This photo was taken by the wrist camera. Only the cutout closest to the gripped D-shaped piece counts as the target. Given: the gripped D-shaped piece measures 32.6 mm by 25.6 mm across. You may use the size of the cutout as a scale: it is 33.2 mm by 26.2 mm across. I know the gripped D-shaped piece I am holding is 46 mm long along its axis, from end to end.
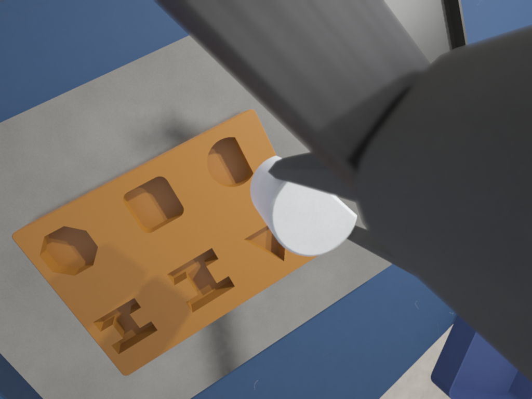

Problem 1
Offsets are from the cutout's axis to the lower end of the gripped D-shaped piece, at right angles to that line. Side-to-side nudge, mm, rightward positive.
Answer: -10.5 mm
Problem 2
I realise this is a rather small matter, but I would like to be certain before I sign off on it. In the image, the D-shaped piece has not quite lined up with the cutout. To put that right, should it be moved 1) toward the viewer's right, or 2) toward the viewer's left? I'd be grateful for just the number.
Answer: 2
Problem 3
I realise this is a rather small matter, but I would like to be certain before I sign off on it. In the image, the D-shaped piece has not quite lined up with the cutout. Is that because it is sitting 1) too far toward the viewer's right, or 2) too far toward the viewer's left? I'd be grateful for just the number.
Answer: 1
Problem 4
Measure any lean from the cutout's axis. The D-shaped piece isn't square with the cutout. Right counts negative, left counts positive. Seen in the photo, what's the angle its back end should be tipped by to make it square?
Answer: -6°
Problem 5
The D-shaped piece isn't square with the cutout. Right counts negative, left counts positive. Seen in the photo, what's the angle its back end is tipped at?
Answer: 6°
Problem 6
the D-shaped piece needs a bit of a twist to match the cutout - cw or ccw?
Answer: cw
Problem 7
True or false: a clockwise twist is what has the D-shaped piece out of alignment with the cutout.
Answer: False
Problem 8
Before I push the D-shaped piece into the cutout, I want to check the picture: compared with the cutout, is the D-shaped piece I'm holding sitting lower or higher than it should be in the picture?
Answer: lower
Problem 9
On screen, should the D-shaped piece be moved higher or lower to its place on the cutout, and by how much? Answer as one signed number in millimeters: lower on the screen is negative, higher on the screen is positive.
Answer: +7.8 mm
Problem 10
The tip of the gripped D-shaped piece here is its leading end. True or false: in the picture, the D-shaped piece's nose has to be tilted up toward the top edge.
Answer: False
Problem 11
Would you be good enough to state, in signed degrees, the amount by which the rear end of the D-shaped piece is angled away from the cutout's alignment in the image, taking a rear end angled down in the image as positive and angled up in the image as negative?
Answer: +3°
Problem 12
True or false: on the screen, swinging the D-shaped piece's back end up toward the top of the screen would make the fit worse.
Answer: False
